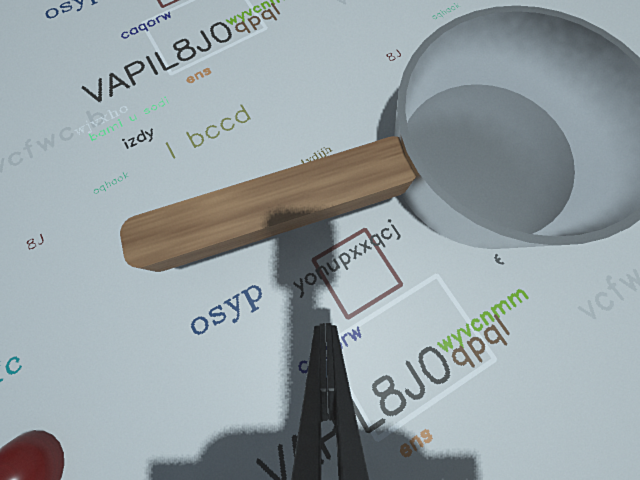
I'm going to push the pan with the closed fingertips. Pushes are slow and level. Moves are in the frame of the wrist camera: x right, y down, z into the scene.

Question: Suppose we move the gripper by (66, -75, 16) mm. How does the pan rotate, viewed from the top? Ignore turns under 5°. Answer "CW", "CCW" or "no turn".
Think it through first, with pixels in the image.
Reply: The push goes from (325, 336) to (472, 156).
In the image, it goes mostly up.
The center of mass is at (477, 152). Projected to the push's height, it's at (493, 136).
The push's line passes through the center of mass.
Pushing up, through the center of mass, slides it with almost no turn.
Answer: no turn

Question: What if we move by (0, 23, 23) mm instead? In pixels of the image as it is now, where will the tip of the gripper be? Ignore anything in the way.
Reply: (324, 368)

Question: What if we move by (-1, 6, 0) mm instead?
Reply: (322, 353)

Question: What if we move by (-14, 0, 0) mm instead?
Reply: (289, 336)

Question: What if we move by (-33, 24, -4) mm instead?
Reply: (237, 404)

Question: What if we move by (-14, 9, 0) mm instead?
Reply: (289, 359)
